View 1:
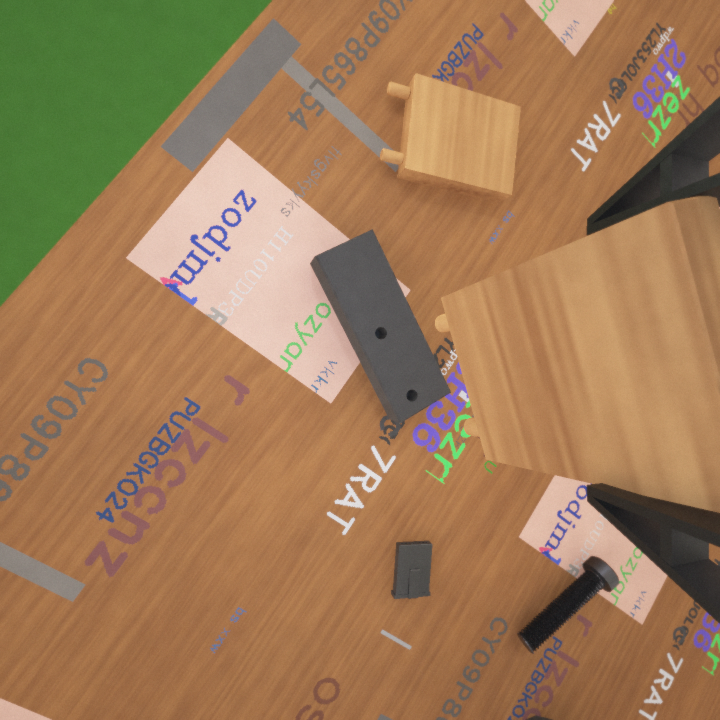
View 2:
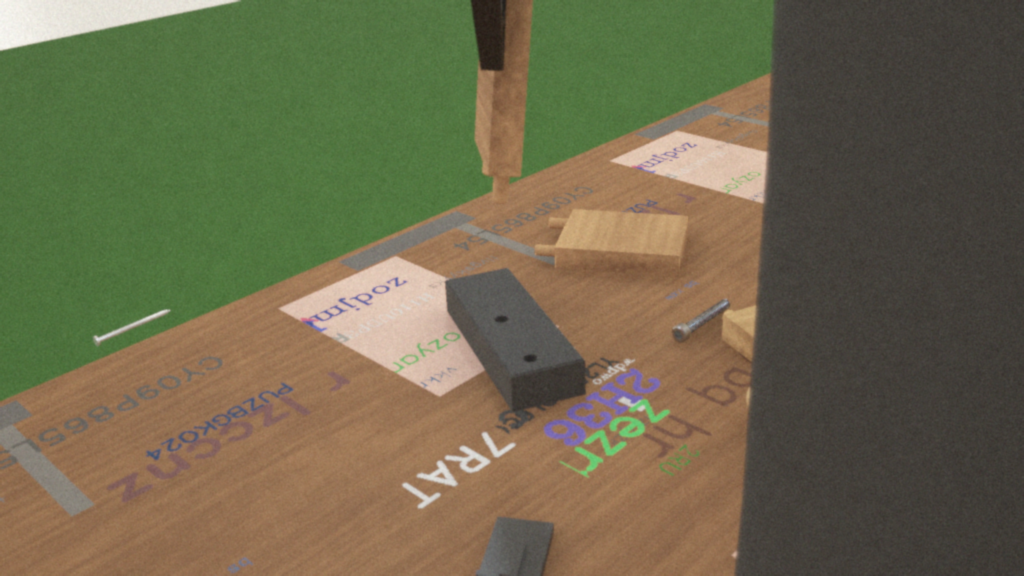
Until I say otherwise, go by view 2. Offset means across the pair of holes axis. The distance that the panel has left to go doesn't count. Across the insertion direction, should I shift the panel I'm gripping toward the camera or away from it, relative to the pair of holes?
I should shift it away from the camera.
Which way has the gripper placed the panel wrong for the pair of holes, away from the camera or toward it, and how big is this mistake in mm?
Toward the camera, 1.3 mm.
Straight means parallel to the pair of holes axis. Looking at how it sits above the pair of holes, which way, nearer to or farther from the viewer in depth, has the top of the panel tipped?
Away from the viewer
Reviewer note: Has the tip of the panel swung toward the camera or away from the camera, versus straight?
The tip has swung 4° toward the camera.
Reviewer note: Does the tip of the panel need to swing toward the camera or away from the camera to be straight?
The tip needs to swing 4° away from the camera.
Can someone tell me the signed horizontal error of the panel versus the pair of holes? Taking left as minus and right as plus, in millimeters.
-5.3 mm
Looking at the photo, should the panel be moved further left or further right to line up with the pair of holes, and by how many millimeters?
Further right, 5.3 mm
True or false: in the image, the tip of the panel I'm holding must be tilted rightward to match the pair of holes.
True
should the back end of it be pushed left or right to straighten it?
left
